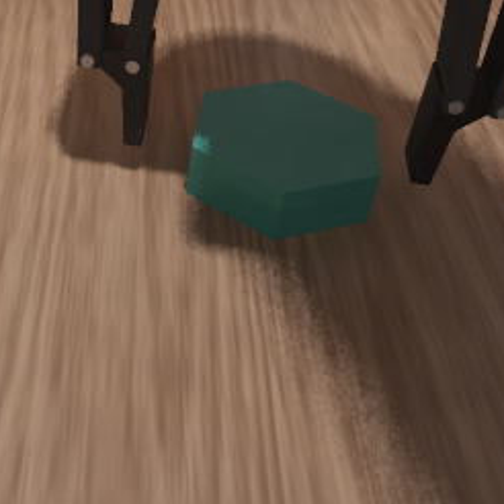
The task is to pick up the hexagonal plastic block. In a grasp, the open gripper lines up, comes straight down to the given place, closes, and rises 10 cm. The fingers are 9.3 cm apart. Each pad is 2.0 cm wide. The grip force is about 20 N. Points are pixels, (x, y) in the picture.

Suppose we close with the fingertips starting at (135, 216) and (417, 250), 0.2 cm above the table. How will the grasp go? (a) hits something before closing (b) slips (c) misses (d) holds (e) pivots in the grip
b
